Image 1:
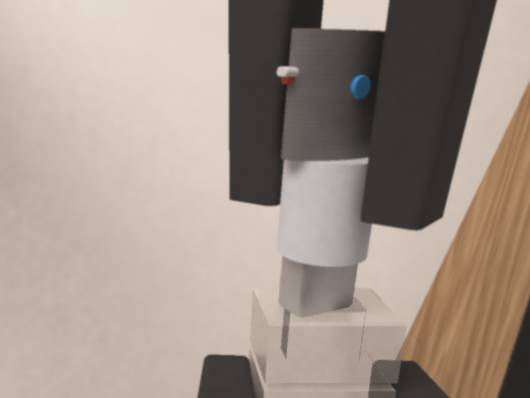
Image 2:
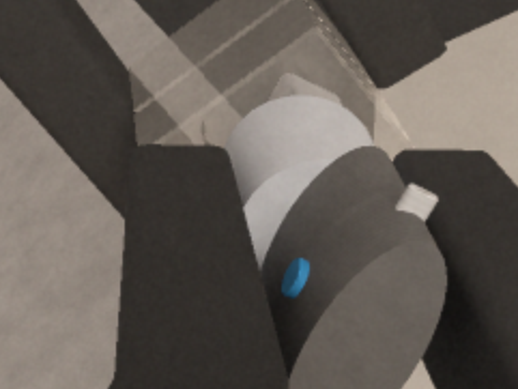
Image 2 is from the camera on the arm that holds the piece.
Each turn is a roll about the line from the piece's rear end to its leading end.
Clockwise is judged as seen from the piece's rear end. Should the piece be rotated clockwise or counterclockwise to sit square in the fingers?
counterclockwise
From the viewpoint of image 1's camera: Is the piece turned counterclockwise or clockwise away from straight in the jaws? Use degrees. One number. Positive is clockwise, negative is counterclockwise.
25
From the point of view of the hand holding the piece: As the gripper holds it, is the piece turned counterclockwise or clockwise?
clockwise
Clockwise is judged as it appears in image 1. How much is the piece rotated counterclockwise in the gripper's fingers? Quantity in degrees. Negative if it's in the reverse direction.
-25
